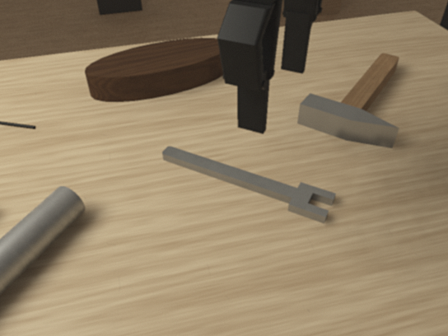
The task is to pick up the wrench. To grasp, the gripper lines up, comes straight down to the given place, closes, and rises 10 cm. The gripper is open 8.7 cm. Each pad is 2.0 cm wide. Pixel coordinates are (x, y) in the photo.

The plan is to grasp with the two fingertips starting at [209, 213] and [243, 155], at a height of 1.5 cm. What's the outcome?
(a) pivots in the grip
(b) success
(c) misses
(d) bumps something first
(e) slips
c
